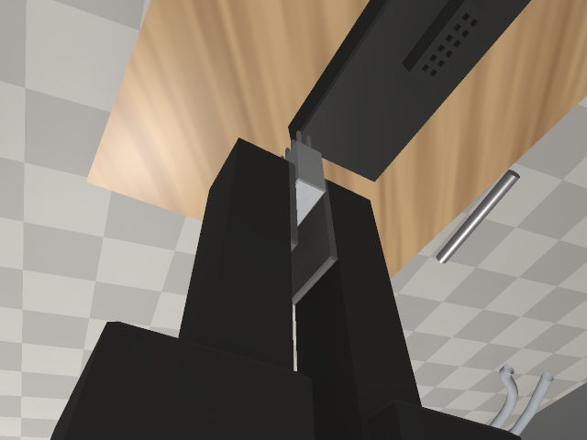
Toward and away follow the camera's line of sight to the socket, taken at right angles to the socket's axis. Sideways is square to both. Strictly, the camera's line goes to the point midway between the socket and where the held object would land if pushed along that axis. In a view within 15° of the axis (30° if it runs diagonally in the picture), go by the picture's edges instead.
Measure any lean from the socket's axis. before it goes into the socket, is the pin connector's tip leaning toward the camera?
no

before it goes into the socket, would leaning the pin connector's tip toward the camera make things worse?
no

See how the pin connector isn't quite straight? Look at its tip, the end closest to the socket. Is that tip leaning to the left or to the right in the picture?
Right

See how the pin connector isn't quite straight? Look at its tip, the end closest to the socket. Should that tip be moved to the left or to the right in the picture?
Left

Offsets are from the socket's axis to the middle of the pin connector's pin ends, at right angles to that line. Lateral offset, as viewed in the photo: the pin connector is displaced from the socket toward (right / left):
Left

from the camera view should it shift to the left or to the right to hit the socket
to the right
